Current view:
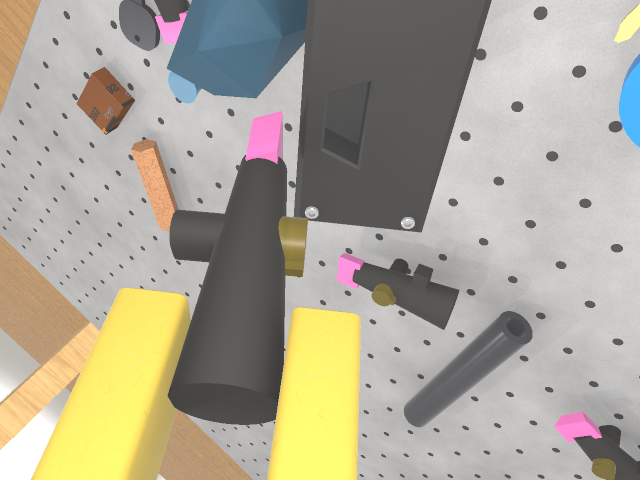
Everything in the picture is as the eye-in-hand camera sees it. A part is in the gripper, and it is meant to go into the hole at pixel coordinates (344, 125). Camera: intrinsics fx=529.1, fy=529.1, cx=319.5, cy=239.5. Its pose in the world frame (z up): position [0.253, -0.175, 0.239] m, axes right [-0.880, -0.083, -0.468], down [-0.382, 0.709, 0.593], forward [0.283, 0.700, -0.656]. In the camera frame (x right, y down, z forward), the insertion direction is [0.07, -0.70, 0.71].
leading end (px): (268, 138)
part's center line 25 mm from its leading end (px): (256, 215)
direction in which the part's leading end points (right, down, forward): [0.06, -0.83, 0.55]
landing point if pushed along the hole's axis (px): (270, 132)
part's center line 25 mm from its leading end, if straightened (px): (254, 199)

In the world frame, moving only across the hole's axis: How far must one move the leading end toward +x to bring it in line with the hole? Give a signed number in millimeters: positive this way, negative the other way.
-17.7

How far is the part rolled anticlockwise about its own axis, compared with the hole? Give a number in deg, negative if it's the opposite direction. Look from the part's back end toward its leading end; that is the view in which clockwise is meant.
1

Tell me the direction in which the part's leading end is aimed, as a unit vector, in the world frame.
[0.42, -0.21, -0.88]

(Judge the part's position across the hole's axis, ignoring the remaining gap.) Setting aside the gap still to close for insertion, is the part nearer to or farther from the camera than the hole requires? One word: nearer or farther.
farther

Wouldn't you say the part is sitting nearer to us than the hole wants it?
No

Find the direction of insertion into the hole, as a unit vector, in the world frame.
[0.41, 0.00, -0.91]

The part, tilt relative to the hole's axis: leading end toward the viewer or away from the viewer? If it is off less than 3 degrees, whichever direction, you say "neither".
toward

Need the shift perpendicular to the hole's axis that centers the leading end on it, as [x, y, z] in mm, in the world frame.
[-17.7, -4.7, -7.9]

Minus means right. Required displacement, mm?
-19.0 mm

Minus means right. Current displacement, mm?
19.0 mm
